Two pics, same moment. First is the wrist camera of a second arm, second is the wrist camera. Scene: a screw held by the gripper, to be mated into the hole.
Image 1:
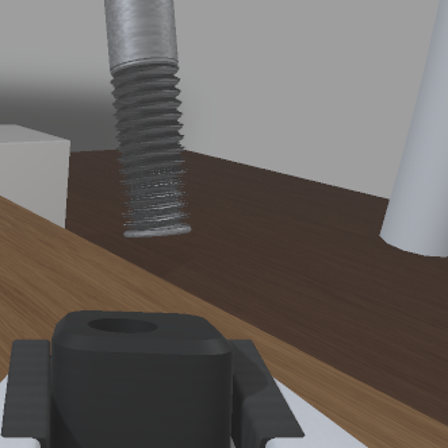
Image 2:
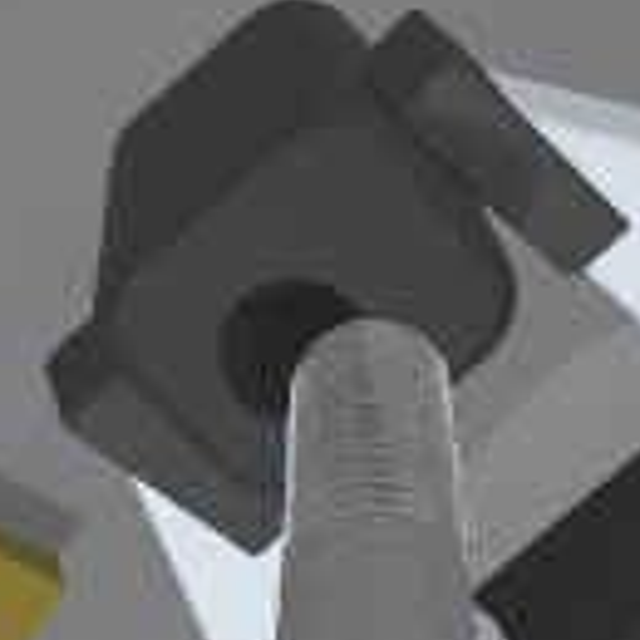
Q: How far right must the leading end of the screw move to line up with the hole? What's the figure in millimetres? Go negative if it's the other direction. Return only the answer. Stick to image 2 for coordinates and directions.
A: -5.3

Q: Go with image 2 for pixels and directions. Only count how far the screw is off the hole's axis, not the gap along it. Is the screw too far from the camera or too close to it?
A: Too close to the camera, by 1.8 mm.

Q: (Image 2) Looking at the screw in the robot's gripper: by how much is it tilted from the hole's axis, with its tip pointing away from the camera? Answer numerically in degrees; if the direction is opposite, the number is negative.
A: -3

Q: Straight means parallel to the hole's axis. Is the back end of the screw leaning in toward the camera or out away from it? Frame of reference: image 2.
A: away

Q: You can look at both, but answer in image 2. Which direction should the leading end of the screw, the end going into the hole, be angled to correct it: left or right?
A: left

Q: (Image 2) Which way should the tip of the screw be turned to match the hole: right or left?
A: Left
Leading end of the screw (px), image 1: (157, 234)
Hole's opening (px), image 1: (122, 325)
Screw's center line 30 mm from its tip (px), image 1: (143, 60)
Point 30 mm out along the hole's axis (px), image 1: (127, 155)
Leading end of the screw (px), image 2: (372, 390)
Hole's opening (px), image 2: (293, 351)
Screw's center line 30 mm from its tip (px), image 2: (375, 600)
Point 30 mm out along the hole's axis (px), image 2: (318, 501)
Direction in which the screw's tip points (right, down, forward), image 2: [0.13, -0.39, 0.91]
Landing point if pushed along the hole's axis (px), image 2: (353, 318)
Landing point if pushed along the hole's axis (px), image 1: (154, 327)

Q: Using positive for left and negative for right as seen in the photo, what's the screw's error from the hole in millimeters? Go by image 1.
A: -5.6 mm

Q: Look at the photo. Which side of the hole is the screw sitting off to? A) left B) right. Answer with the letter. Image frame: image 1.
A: B
